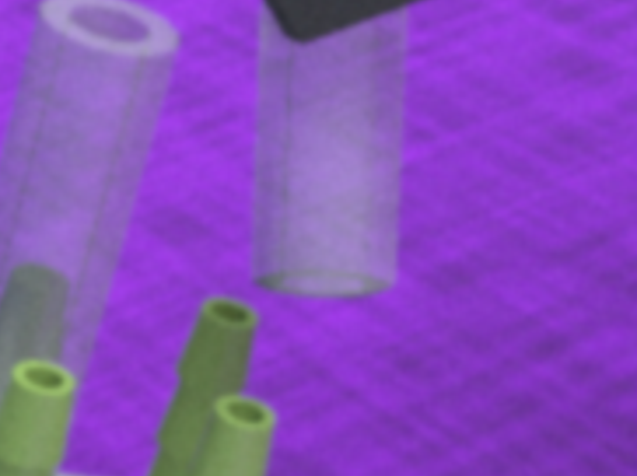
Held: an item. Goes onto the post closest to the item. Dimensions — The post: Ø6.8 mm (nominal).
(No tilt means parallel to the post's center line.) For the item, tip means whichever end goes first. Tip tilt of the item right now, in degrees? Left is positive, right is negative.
-15°
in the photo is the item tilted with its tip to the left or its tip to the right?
right
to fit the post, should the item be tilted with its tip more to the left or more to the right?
left
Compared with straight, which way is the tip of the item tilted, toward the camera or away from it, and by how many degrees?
Toward the camera, 15°
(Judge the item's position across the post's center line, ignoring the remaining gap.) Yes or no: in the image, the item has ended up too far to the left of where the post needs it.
No
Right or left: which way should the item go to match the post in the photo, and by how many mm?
Left, 3.1 mm
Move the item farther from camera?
No
